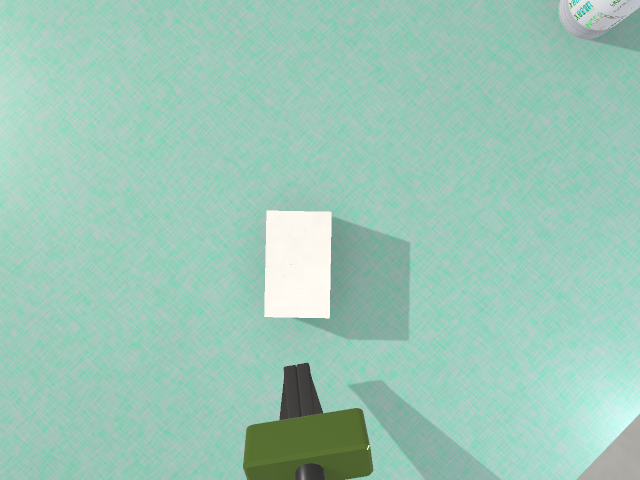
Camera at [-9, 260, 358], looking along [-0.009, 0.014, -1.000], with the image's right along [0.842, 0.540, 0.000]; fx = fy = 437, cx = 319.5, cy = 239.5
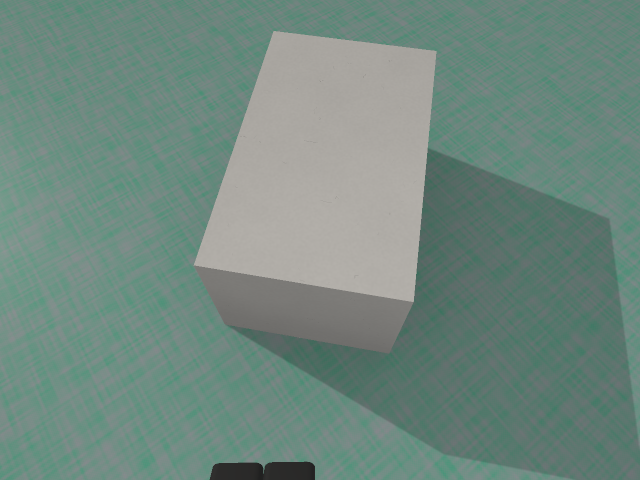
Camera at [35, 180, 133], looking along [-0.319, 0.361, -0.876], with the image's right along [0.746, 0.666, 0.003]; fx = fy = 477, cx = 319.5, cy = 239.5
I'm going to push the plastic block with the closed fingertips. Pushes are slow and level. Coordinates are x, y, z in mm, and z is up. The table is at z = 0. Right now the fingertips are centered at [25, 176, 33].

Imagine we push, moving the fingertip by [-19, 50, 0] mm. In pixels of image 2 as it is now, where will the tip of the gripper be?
[357, 244]

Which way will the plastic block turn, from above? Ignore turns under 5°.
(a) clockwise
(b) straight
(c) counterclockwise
c

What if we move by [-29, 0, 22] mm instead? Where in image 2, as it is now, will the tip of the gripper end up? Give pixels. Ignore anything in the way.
[128, 345]
